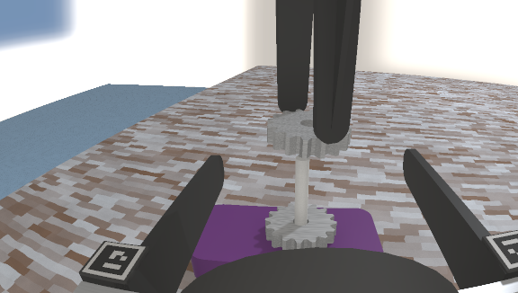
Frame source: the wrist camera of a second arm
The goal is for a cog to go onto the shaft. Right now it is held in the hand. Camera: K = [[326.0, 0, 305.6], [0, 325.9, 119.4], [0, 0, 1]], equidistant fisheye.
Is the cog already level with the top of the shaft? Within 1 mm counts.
no
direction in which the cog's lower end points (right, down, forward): [-0.07, 0.93, 0.35]
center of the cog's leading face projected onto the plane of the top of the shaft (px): (307, 159)
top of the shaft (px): (302, 155)
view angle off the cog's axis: 66 degrees
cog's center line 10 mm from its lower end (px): (309, 123)
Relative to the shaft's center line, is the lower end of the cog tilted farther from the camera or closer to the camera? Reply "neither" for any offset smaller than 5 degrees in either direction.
neither
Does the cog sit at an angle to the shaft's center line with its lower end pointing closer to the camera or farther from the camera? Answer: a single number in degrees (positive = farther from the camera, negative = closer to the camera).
3
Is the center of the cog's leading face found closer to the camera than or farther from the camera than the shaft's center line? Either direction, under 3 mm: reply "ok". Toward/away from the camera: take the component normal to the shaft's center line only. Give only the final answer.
closer
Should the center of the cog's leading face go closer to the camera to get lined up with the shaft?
no
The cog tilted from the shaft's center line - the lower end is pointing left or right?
left
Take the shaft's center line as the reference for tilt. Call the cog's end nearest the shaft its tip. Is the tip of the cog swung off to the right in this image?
No.
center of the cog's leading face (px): (308, 139)
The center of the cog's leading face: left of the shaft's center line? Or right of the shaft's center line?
right
